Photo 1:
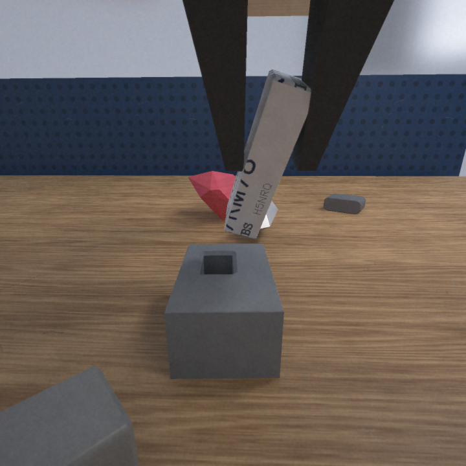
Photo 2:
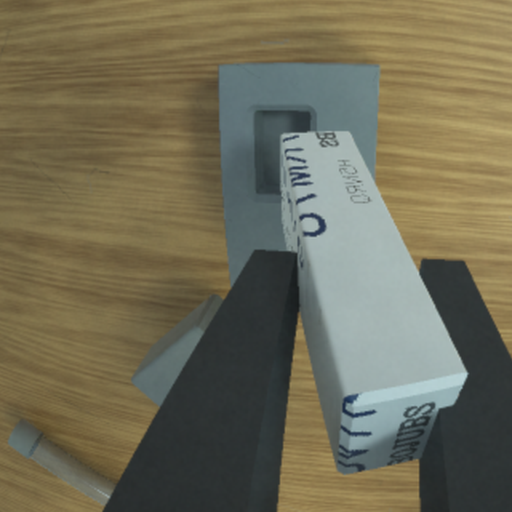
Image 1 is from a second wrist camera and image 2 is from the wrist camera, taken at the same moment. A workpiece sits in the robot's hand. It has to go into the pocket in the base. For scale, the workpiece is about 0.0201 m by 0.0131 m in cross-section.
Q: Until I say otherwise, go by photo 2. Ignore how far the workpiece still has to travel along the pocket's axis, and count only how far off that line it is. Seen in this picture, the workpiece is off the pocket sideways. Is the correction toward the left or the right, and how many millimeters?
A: Toward the left, 10.0 mm

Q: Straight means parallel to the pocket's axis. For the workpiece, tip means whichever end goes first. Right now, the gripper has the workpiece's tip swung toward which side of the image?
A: Left

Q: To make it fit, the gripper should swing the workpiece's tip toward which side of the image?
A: Right

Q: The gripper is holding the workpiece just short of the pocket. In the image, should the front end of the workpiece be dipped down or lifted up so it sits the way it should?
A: down

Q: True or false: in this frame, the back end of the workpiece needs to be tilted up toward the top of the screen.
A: True

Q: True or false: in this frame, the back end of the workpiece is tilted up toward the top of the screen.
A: False
